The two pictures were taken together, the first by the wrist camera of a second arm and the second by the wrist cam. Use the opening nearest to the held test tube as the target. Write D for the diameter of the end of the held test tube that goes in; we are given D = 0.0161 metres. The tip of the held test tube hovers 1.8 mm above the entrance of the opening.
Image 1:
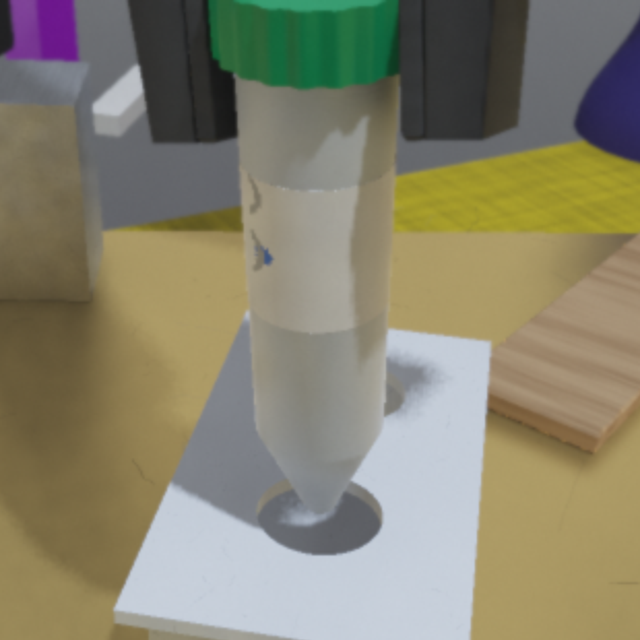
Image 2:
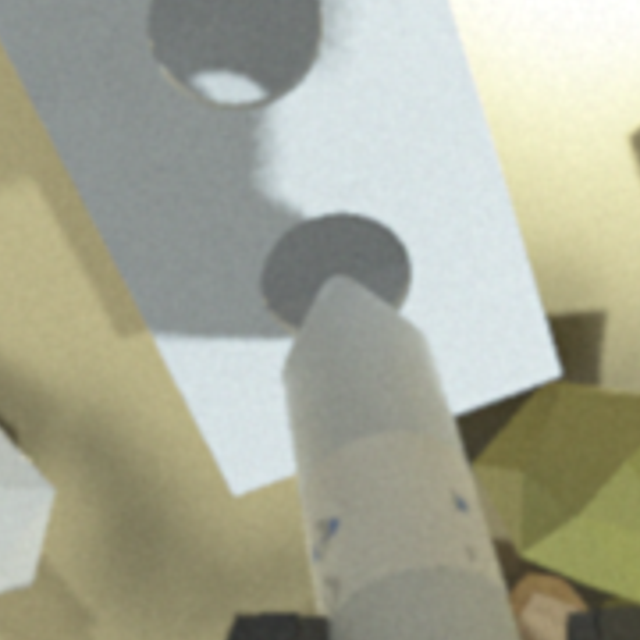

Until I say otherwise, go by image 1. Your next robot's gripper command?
Swing the held test tube's back end 3° to the right and 4° further from the camera, pivoting on its tip. Then guide it straight in.

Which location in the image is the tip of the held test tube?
(320, 503)

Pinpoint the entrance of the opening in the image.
(320, 512)

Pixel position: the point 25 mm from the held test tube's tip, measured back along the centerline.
(319, 351)

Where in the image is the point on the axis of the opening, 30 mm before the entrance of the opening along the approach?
(334, 318)

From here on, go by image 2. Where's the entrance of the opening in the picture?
(337, 280)

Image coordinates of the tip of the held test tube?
(339, 290)

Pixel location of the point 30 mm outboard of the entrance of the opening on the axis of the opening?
(385, 437)

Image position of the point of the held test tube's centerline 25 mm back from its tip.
(374, 438)

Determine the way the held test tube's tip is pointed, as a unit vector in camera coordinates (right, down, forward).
[-0.20, -0.64, 0.74]

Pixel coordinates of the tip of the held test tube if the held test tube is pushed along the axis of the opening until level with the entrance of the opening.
(337, 282)

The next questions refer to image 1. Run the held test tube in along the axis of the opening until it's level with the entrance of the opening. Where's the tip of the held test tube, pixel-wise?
(319, 513)
